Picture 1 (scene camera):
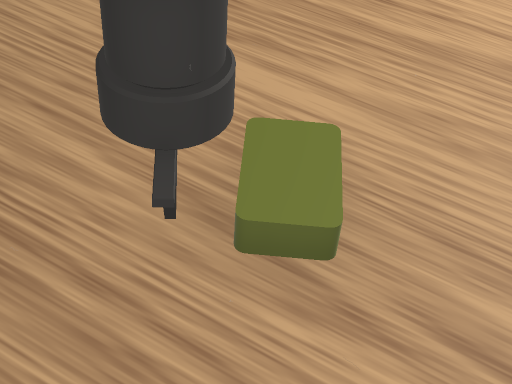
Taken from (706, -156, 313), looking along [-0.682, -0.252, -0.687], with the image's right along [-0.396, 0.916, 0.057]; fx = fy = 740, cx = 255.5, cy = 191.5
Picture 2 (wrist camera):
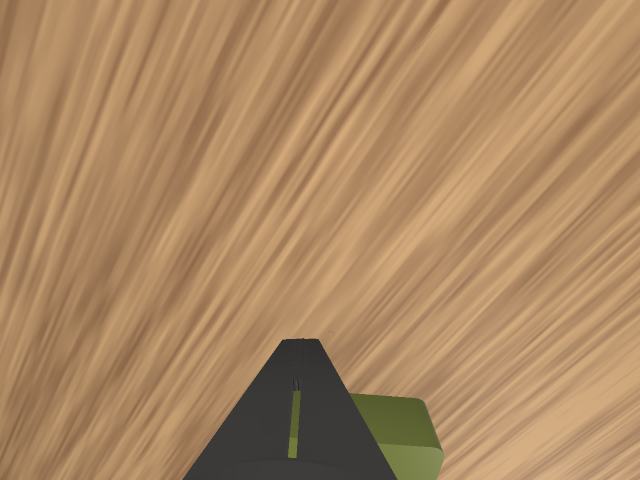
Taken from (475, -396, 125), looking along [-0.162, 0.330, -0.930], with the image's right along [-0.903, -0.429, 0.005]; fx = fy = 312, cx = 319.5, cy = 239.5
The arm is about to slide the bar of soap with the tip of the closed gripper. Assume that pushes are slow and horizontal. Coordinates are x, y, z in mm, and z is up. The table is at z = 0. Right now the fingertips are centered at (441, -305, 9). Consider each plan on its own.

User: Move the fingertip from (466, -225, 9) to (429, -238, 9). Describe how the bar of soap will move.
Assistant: It slides along with almost no turn.

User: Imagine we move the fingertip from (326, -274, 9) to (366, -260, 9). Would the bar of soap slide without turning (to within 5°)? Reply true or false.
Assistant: true

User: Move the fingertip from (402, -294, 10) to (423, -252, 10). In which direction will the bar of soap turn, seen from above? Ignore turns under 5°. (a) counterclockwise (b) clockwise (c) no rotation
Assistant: a

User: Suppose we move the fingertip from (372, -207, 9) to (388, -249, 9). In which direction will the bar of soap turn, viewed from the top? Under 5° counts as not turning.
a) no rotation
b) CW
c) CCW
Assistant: c

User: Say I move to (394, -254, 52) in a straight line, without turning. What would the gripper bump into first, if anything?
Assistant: Nothing

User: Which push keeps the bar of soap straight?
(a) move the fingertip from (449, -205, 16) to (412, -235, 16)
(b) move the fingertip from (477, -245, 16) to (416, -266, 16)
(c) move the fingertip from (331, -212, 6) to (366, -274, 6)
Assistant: (a)

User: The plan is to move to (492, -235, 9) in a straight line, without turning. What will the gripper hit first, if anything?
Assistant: Nothing

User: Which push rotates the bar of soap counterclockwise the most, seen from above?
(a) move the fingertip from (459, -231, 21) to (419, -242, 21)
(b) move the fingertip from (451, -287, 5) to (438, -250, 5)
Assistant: (b)
